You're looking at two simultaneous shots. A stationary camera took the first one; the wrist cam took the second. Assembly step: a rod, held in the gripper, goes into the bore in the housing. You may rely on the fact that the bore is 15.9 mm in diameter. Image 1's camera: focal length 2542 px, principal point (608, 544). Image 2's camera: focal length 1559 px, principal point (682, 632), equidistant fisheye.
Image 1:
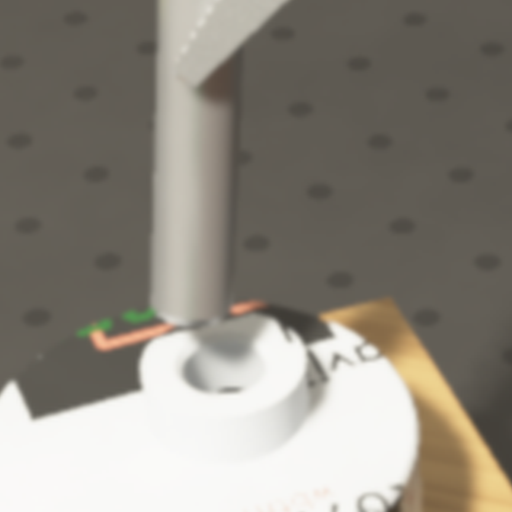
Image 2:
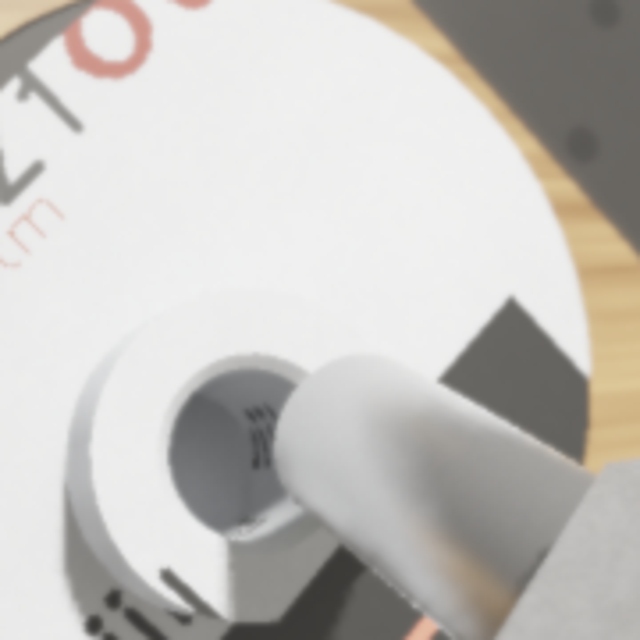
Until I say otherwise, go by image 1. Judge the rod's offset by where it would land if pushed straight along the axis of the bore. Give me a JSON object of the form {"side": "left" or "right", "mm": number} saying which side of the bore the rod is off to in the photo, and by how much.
{"side": "left", "mm": 4.8}

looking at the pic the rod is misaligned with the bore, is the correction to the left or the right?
to the right

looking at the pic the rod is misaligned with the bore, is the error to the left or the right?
to the left

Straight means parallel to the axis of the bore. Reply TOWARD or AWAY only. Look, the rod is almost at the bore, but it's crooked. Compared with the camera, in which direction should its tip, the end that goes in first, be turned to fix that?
AWAY

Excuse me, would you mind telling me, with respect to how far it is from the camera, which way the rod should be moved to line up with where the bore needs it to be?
Nearer the camera

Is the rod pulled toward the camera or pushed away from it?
pushed

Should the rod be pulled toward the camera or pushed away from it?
pulled

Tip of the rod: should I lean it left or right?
Right.

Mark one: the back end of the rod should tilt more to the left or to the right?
left

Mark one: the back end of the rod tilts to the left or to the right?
right
